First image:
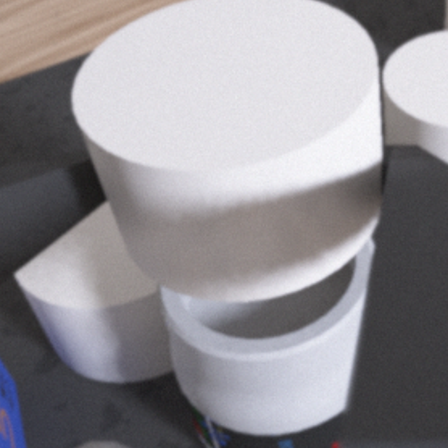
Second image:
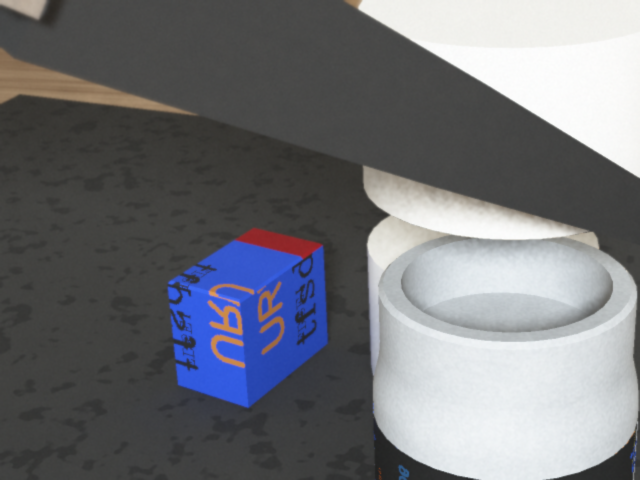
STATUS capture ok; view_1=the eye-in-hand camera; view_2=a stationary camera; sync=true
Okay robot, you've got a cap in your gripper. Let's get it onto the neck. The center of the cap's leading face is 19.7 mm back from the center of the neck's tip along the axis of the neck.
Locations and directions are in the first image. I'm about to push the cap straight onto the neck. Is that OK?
Yes. It's lined up and straight, so guide it straight on.
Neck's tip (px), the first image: (267, 263)
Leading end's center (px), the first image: (254, 198)
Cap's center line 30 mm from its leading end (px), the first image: (229, 73)
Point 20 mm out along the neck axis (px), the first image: (254, 197)
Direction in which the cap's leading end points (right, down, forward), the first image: [0.01, 0.76, 0.66]
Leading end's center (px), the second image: (508, 180)
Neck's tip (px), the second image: (505, 281)
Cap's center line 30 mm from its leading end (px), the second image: (512, 11)
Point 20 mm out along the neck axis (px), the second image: (507, 178)
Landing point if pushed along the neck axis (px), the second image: (506, 280)
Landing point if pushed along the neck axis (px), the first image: (267, 262)
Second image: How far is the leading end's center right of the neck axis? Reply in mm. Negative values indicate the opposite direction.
0
